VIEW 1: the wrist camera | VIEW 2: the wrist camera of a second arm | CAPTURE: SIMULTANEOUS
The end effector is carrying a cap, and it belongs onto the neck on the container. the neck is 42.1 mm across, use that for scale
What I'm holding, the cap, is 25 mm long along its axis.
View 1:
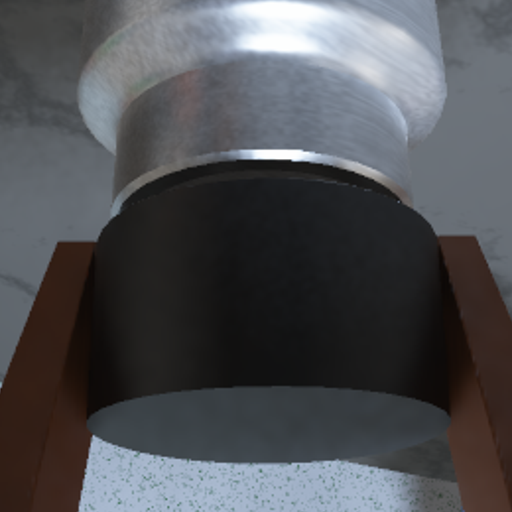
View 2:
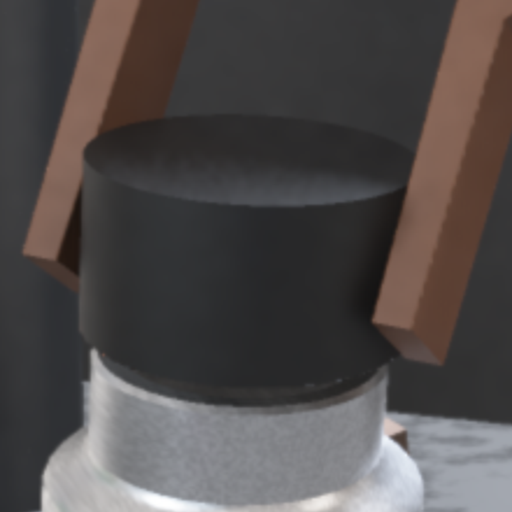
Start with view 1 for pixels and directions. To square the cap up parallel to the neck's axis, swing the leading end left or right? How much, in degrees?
0°
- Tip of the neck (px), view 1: [262, 227]
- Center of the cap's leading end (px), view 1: [267, 254]
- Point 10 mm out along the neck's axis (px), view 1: [262, 295]
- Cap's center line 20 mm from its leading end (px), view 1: [268, 395]
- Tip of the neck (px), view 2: [240, 350]
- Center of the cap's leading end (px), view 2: [245, 325]
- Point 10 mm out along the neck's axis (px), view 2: [243, 283]
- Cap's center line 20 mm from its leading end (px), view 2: [252, 190]
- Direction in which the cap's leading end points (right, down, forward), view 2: [-0.06, 0.97, 0.23]
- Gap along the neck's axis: 0.4 cm
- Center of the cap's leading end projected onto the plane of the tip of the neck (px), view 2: [244, 351]
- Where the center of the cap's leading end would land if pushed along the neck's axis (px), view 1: [266, 228]
